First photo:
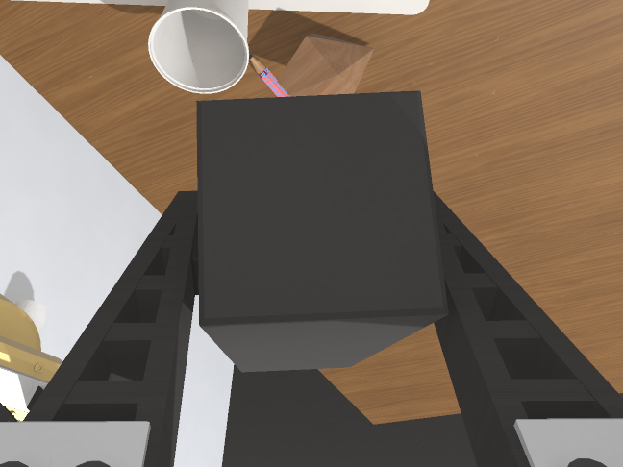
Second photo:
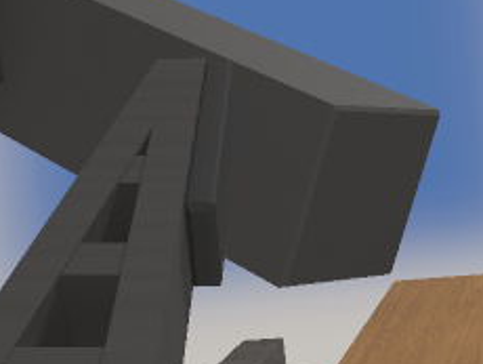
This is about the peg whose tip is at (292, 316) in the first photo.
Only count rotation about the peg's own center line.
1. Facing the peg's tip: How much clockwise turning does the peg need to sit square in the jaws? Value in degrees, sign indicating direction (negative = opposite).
-2
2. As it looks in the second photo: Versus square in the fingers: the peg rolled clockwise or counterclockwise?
clockwise
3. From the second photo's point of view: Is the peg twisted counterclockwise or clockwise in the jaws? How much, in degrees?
clockwise, 2°
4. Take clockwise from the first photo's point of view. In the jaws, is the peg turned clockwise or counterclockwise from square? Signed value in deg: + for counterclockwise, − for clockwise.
2
